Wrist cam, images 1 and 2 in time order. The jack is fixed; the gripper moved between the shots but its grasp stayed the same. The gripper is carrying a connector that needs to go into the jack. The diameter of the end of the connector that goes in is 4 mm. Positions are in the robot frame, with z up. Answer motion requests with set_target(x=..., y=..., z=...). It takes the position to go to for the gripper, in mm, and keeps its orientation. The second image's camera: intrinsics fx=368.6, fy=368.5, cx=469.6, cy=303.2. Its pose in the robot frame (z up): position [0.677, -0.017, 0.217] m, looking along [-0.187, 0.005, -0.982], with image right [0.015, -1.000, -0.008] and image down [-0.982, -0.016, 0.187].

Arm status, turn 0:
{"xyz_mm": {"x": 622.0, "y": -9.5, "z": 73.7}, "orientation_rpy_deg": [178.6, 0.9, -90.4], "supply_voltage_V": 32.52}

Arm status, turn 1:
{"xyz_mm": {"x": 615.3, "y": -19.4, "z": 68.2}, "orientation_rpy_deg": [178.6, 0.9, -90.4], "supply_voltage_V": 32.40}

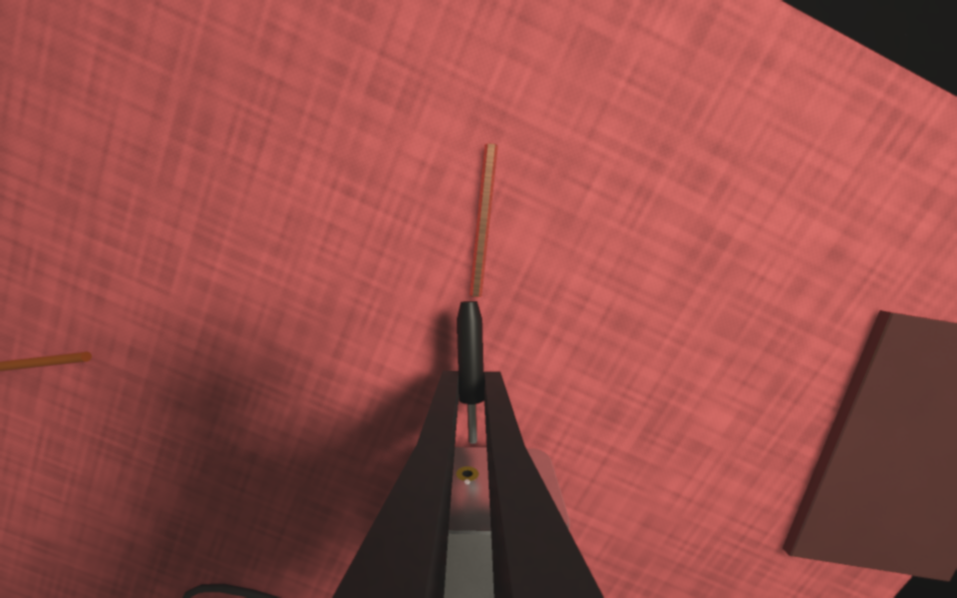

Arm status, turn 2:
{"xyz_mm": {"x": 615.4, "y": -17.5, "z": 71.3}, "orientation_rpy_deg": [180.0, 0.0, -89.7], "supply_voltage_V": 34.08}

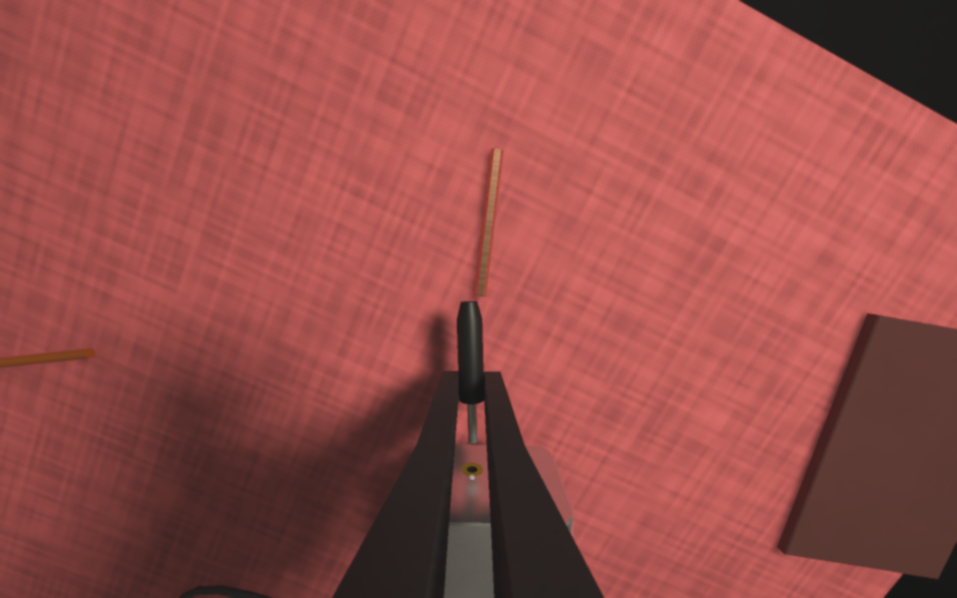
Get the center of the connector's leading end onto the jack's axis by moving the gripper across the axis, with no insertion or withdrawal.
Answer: set_target(x=615.4, y=-17.3, z=76.5)
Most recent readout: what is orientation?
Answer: [180.0, 0.0, -89.7]
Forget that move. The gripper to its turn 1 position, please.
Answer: set_target(x=615.3, y=-19.4, z=68.2)
